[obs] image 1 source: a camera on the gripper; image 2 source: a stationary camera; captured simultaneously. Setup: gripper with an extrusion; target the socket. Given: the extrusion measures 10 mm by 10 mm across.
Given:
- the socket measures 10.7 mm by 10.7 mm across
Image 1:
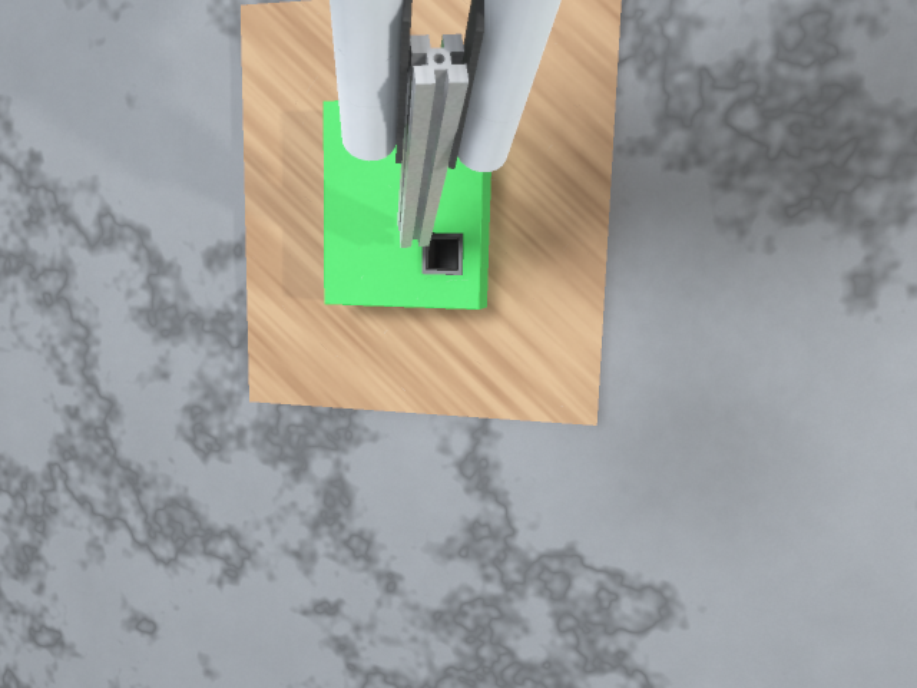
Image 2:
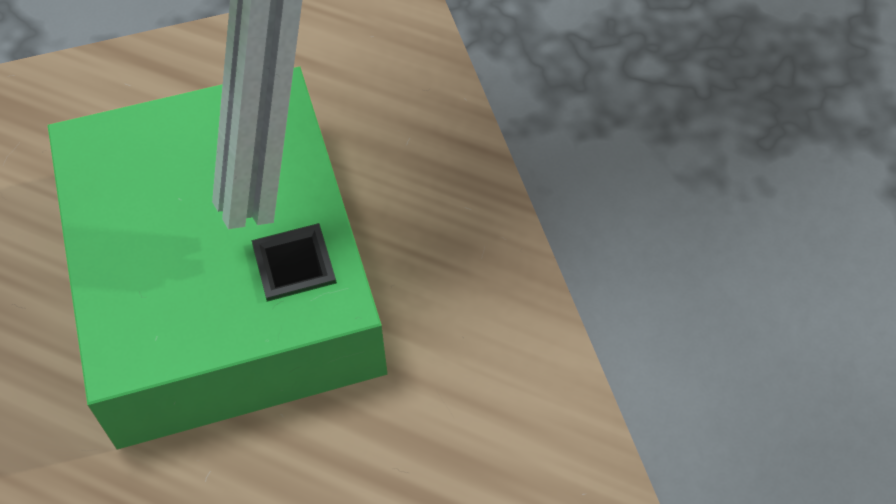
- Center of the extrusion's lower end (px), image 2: (242, 212)
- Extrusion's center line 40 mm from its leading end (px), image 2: (261, 42)
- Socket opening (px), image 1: (442, 253)
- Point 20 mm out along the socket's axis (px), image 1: (429, 250)

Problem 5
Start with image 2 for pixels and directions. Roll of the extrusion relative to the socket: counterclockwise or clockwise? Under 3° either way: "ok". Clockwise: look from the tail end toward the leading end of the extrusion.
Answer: Counterclockwise

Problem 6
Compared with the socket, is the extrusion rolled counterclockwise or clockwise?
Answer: Counterclockwise

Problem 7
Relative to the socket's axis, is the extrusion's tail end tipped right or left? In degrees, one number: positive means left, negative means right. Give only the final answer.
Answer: -17.2

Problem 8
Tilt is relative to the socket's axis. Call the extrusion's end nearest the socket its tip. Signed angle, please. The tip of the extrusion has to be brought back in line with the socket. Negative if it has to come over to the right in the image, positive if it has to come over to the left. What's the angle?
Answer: -17.2°

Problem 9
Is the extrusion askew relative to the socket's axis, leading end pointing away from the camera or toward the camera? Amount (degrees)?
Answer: Toward, 16.6°

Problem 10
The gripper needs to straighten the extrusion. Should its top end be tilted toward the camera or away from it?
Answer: toward
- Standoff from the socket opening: 13 mm

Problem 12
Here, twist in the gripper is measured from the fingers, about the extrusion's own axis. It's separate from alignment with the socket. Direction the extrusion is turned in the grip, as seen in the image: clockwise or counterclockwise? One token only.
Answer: counterclockwise

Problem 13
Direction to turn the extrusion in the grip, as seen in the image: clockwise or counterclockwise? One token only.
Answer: clockwise
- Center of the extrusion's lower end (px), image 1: (413, 233)
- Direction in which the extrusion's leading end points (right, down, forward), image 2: [-0.19, 0.79, 0.58]
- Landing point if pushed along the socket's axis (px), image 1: (422, 236)
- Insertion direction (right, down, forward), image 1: [0.18, -0.12, 0.98]
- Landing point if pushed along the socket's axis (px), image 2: (252, 245)
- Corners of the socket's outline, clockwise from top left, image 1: (428, 238), (456, 239), (455, 268), (427, 267)

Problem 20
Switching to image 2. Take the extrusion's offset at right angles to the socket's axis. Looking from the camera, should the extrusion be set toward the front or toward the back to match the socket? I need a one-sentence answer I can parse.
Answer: It should be set toward the front.

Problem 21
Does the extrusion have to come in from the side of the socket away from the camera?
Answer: Yes
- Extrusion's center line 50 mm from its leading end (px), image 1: (423, 166)
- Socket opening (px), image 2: (293, 259)
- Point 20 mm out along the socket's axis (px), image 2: (280, 206)
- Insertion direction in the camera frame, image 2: [0.01, 0.54, 0.84]

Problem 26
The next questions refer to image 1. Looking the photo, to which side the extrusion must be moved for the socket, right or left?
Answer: Right
